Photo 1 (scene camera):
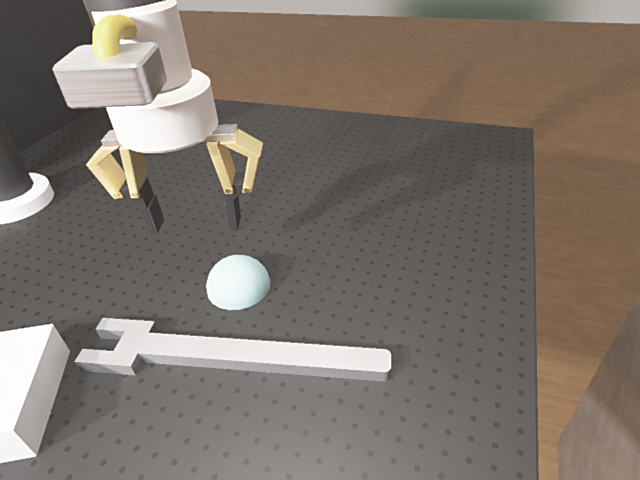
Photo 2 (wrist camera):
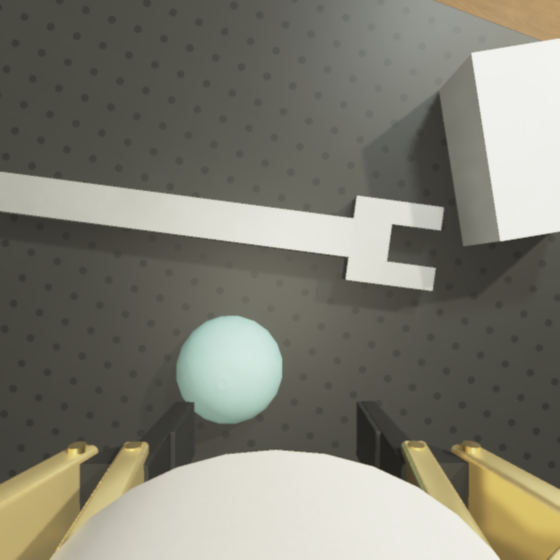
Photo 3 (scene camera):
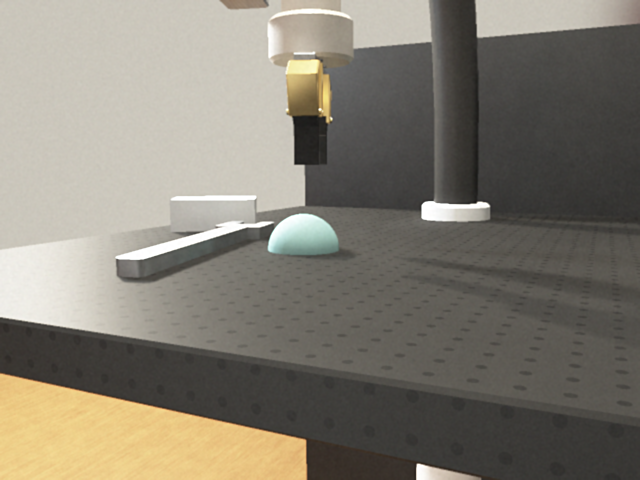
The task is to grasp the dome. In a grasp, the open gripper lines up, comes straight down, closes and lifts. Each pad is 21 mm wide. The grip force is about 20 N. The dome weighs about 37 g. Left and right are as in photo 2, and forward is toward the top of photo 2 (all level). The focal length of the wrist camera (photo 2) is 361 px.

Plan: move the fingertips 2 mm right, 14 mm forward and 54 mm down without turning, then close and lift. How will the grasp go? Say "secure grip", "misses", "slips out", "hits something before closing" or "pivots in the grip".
hits something before closing

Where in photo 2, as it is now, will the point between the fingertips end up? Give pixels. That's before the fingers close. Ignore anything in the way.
(279, 359)

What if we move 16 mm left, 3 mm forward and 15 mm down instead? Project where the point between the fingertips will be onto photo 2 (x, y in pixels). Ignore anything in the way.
(238, 406)

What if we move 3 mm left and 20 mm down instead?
(269, 408)
